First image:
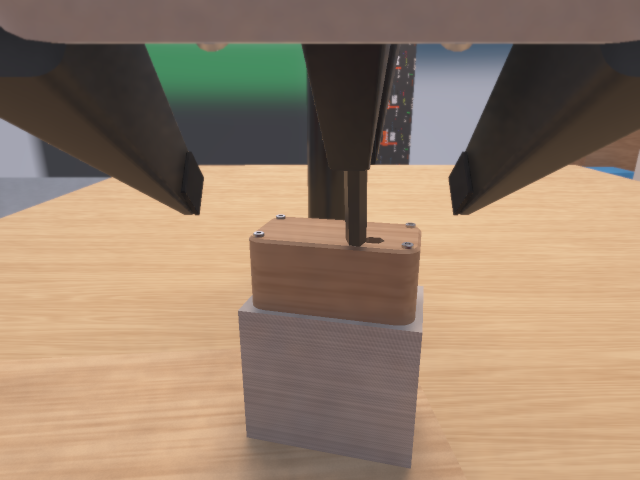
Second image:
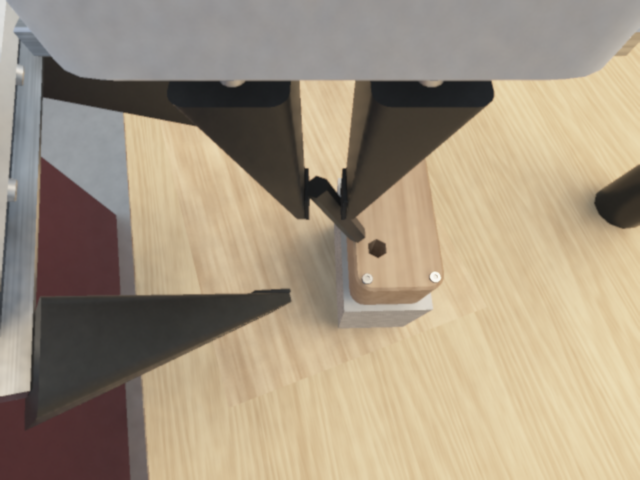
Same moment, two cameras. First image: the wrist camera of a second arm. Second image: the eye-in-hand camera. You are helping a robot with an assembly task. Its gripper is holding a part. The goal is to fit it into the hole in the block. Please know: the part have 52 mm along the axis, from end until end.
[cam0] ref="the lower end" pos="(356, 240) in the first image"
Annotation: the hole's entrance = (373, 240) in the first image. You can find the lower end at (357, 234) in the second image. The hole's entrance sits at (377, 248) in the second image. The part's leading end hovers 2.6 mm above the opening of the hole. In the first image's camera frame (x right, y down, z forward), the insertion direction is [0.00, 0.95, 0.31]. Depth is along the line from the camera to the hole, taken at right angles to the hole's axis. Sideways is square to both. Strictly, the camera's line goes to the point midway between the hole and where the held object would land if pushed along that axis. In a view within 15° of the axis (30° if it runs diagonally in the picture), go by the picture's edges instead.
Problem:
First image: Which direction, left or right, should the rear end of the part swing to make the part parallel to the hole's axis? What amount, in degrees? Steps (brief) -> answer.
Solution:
Lower end at (356, 240)
30 mm back along its center line: (355, 180)
If it were straight, that would be at (357, 170)
The difference has a component of 1.5 px left
At about 2.52 px/mm, that's 1.5 / 2.52 = 0.6 mm
Its rear end leans asin(0.6 / 30) = 1° that way, so its lower end points right
Answer: 1 degree right

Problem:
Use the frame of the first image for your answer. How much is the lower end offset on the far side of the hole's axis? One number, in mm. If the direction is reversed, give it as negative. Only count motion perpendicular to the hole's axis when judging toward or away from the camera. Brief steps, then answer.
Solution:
The first image: lower end at (356, 240), hole at (373, 240)
The second image: lower end at (357, 234), hole at (377, 248)
Let g be the gap along the axis, d the offset away from the first image's camera, and s the offset to the right in the first image
s ≈ -7.7 mm
In the first image it looks -0.3 mm out along the axis: 0.95 g + 0.31 d + 0.01 s = -0.3
In the second image it looks -11.4 mm across the axis (right is positive): 0.83 d + 0.56 s = -11.4
Solving: g = 2.6 mm, d = -8.5 mm
Answer: -8.5

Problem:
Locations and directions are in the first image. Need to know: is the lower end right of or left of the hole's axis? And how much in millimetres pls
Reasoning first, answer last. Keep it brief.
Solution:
Lower end at (356, 240), hole at (373, 240)
Gap along the axis ≈ 2.6 mm
Pushed straight in, it lands at (355, 245)
Its miss has a component of 17.5 px left
Scale that way ≈ 2.27 px/mm
Offset = 17.5 / 2.27 = 7.7 mm
Answer: 7.7 mm left

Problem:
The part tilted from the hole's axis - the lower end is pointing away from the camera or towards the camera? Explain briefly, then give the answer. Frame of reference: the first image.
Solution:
If it were straight, the part would be seen about 72° from end-on
It's seen about 50° from end-on
Its rear end leans 72 - 50 = 22° towards the camera, so its lower end points away from the camera
Answer: away

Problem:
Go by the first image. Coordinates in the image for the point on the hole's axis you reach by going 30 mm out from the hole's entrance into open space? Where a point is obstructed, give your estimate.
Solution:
(376, 173)

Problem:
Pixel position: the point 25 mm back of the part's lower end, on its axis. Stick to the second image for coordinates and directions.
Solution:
(341, 215)

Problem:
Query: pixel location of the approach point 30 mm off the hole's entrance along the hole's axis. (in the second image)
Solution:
(388, 223)

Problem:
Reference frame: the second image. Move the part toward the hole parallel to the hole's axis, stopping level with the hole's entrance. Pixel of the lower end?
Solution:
(356, 236)
